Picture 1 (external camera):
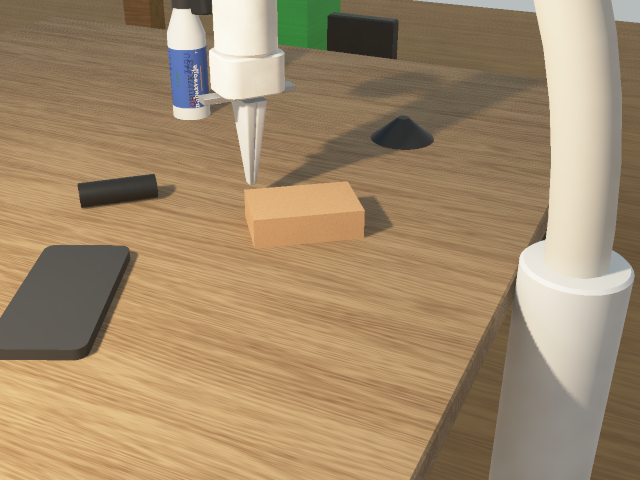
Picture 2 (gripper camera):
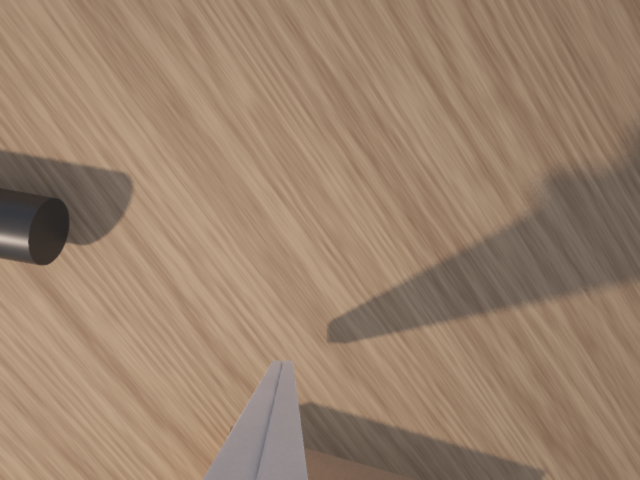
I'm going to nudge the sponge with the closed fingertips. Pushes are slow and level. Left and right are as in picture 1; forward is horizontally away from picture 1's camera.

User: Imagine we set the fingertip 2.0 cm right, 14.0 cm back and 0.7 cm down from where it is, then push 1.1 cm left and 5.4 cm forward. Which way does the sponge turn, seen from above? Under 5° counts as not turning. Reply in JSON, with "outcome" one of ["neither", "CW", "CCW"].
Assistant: {"outcome": "CW"}
